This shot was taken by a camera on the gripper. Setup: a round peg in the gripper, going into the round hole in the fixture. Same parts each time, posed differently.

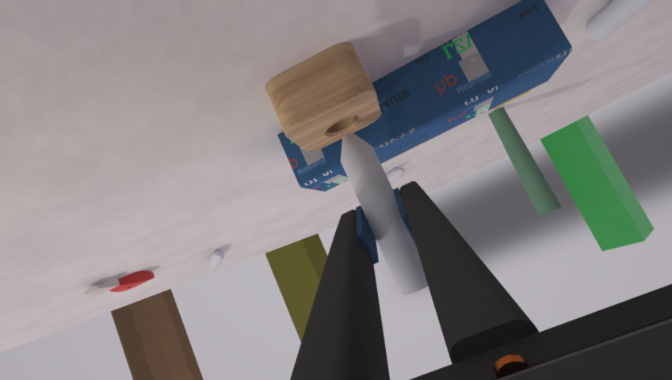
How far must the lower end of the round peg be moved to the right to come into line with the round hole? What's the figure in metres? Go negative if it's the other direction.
0.0000
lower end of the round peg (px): [347, 135]
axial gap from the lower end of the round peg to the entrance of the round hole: 0.0042 m

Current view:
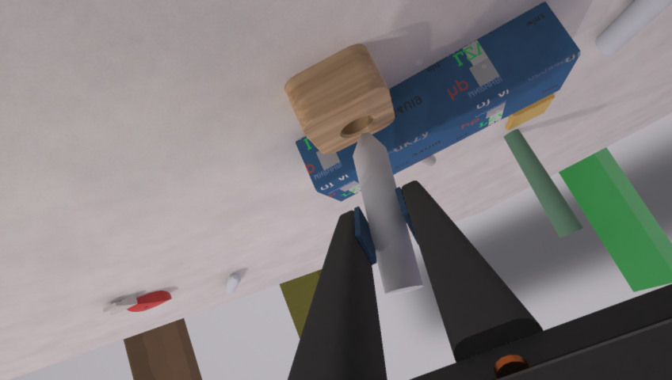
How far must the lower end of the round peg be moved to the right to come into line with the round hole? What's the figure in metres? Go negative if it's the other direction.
-0.0010
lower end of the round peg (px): [365, 135]
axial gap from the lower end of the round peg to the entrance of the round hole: 0.0039 m

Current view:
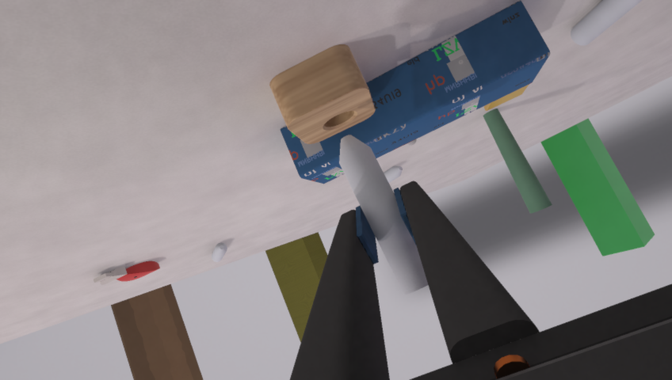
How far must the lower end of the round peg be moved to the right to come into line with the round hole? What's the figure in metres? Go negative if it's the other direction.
0.0007
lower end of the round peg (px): [346, 138]
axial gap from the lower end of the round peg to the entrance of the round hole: 0.0113 m

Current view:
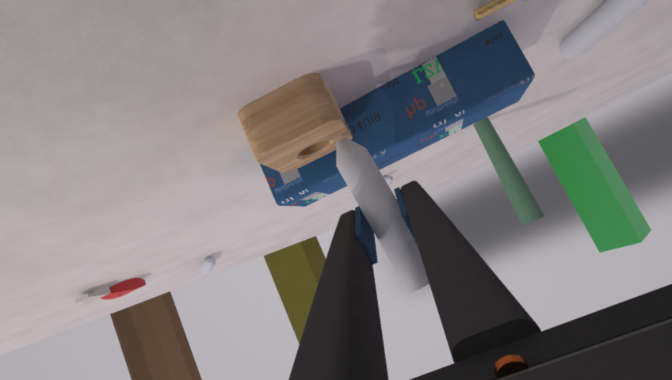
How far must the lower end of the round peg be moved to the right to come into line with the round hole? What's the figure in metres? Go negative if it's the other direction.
-0.0112
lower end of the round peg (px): [341, 140]
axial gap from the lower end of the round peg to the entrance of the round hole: 0.0022 m

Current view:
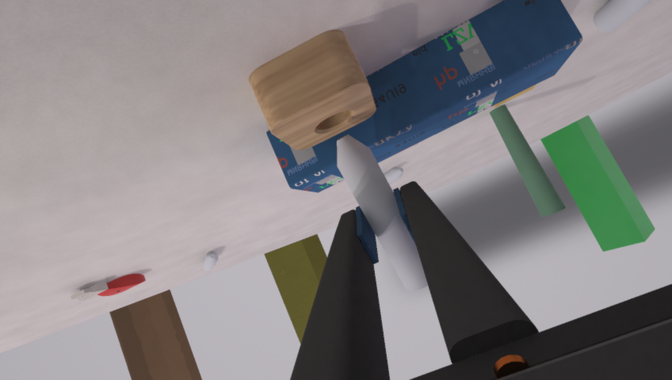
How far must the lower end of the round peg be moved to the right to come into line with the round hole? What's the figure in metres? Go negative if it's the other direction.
-0.0002
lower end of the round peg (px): [342, 137]
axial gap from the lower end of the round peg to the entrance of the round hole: 0.0058 m

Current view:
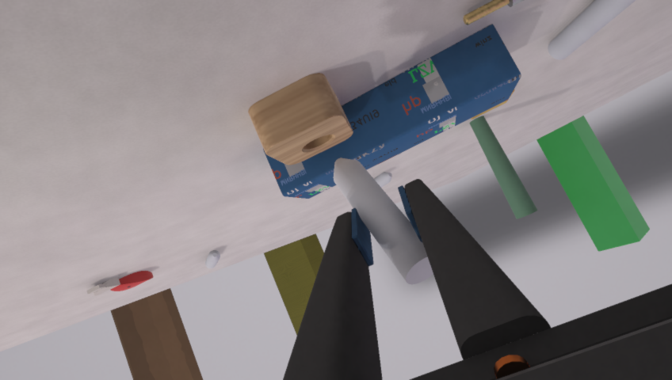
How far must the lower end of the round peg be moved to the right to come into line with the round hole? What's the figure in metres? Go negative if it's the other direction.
-0.0049
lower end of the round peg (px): [339, 162]
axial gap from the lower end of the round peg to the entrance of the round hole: 0.0119 m

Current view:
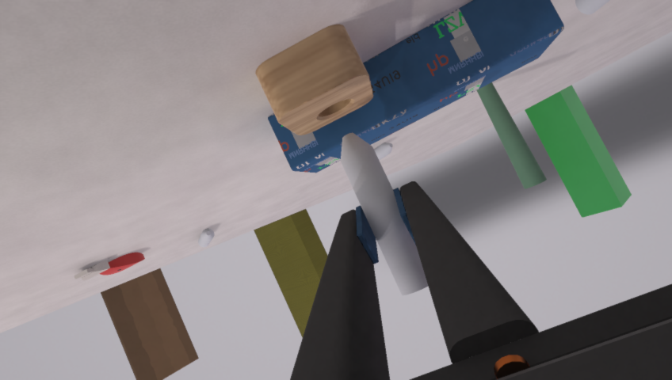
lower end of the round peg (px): [347, 135]
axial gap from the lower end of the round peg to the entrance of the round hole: 0.0107 m

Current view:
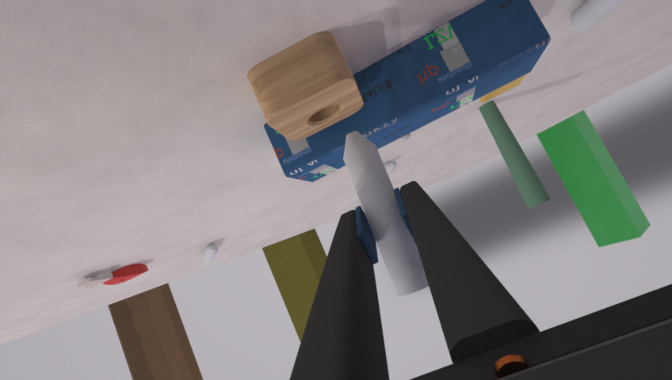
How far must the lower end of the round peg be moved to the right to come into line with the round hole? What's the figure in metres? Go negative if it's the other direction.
-0.0062
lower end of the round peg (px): [351, 133]
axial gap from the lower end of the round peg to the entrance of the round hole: 0.0118 m
